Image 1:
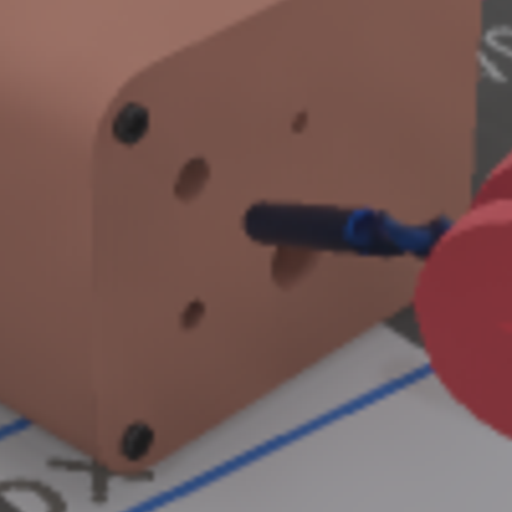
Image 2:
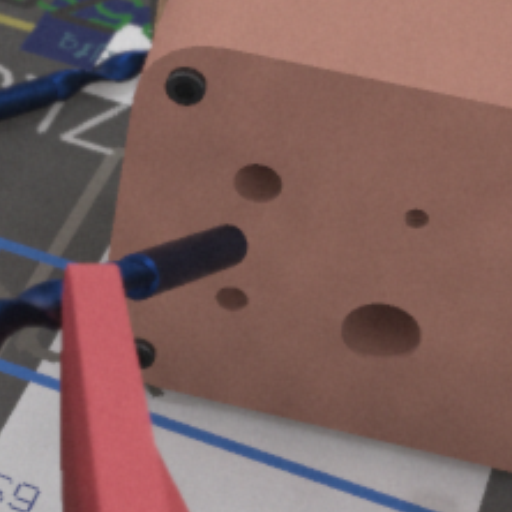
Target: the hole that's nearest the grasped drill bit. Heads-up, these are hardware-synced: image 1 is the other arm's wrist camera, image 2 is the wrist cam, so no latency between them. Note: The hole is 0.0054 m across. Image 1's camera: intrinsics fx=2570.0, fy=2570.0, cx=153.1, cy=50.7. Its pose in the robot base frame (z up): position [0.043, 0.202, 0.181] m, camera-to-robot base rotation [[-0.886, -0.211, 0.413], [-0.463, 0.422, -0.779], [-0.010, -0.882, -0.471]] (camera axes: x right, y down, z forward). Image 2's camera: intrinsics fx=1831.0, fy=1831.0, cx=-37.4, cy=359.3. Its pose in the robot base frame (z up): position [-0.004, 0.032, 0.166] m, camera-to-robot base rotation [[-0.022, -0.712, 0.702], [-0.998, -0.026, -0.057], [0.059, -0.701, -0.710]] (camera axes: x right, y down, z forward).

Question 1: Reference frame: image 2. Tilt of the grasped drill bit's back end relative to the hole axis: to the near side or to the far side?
near side

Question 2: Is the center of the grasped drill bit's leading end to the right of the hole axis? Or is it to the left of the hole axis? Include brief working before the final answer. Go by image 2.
Leading end at (228, 245), hole at (257, 183)
Gap along the axis ≈ 11.4 mm
Pushed straight in, it lands at (246, 180)
Its miss has a component of 12.1 px left
Scale that way ≈ 9.07 px/mm
Offset = 12.1 / 9.07 = 1.3 mm
Answer: left

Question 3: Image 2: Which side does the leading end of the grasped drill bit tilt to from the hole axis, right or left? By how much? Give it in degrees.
18° right
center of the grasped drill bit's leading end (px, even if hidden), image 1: (261, 222)
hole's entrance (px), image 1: (192, 180)
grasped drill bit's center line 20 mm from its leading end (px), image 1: (347, 230)
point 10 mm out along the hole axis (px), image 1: (260, 213)
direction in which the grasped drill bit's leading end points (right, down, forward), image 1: [-0.38, 0.02, 0.92]
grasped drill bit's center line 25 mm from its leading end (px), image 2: (133, 278)
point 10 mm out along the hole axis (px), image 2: (243, 240)
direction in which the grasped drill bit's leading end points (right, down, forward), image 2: [0.49, -0.18, 0.85]
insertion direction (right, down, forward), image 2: [0.27, -0.67, 0.69]
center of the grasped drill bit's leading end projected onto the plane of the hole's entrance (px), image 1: (183, 184)

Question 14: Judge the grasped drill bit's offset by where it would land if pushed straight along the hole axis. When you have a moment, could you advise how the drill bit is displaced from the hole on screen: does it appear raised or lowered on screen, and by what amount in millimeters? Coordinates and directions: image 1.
Lowered, 0.8 mm

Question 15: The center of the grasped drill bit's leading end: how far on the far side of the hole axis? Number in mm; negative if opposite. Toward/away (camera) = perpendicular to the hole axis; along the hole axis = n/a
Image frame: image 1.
-1.1

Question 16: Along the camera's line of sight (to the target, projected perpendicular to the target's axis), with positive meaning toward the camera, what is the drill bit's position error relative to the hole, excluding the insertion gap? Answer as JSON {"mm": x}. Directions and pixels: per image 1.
{"mm": 1.1}
